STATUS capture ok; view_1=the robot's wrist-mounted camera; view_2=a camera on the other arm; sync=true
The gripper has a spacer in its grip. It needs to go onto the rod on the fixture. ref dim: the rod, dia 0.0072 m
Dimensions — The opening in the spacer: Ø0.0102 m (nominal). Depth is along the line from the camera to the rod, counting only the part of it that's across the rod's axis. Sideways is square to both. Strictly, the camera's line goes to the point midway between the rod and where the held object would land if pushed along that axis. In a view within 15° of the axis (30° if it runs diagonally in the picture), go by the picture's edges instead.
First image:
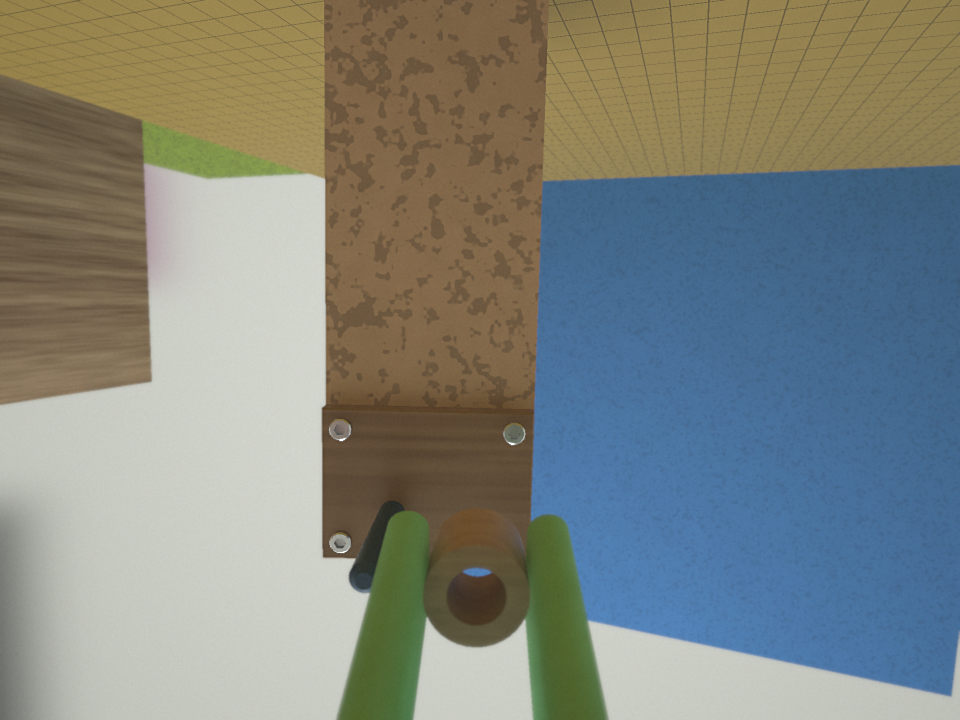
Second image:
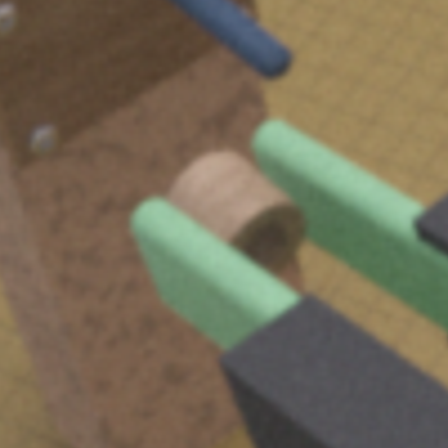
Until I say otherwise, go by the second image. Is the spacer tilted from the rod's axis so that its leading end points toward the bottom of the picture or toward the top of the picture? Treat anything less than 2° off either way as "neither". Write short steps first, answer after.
Leading end at [206, 194]
10 mm back along its center line: [239, 224]
If it were straight, that would be at [239, 224]
The difference has a component of 0.0 px toward the top of the picture
At about 5.84 px/mm, that's 0.0 / 5.84 = 0.0 mm
Its rear end leans asin(0.0 / 10) = 0° that way
=> neither

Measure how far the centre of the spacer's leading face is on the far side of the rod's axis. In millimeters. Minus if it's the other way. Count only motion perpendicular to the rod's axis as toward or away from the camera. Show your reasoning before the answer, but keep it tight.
The second image: leading end at [206, 194], rod at [283, 69]
The first image: leading end at [477, 551], rod at [363, 581]
Let g be the gap along the axis, d the offset away from the second image's camera, and s the offset downward in the second image
s ≈ 25.7 mm
In the second image it looks 3.5 mm out along the axis: 0.78 g + 0.63 d - 0.03 s = 3.5
In the first image it looks -12.6 mm out along the axis: 0.49 g - 0.61 d - 0.63 s = -12.6
Solving: g = 6.2 mm, d = -0.9 mm
=> -0.9

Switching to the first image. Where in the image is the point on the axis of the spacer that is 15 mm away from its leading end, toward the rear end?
[476, 590]

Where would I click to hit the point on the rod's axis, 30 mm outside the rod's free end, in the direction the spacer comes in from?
[324, 674]

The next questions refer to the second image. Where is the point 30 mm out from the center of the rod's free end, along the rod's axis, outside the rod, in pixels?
[388, 155]

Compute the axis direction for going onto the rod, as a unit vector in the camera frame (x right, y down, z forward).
[-0.67, -0.47, 0.57]

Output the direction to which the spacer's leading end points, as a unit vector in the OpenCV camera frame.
[-0.67, -0.47, 0.57]

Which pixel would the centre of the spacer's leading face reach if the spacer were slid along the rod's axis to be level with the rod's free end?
[185, 175]

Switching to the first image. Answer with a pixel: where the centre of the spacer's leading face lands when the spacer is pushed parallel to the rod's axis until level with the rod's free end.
[478, 538]
